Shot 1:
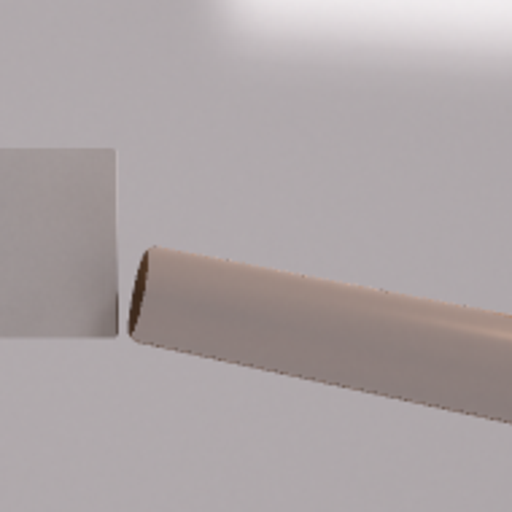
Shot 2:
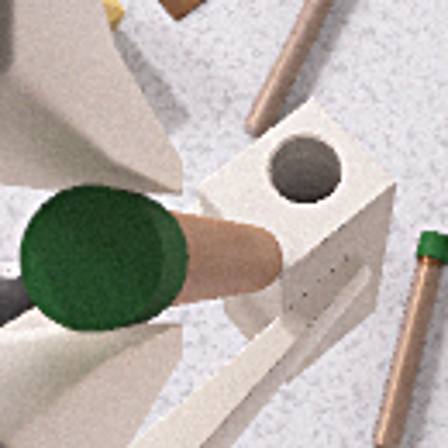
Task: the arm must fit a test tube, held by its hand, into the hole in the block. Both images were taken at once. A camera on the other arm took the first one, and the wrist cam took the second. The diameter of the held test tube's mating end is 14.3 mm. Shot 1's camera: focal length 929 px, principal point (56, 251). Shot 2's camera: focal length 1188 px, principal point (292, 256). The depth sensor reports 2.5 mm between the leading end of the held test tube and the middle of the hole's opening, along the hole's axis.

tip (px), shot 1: (138, 292)
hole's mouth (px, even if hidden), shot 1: (100, 234)
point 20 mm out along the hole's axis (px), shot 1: (215, 234)
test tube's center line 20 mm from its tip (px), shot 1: (277, 321)
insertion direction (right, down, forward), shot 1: [-1.00, 0.00, -0.09]
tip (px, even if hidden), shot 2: (249, 258)
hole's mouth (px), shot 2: (306, 169)
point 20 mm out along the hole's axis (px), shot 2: (305, 127)
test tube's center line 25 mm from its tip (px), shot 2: (228, 258)
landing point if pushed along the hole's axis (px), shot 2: (250, 262)
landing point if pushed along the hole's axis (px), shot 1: (121, 292)
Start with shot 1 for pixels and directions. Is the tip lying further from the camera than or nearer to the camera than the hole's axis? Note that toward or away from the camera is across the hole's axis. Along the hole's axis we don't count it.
nearer
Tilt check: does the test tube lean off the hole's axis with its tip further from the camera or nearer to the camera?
further
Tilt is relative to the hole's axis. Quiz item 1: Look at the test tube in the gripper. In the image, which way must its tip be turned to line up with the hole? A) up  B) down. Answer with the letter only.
B
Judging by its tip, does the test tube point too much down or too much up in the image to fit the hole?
up
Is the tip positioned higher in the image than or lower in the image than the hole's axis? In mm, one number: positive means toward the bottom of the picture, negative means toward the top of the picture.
9.1
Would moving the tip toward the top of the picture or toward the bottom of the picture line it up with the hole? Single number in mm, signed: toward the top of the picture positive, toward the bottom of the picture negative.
9.1
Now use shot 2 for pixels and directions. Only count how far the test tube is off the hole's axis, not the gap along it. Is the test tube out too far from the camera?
No
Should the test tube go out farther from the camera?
Yes
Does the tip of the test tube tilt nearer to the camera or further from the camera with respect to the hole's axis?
further
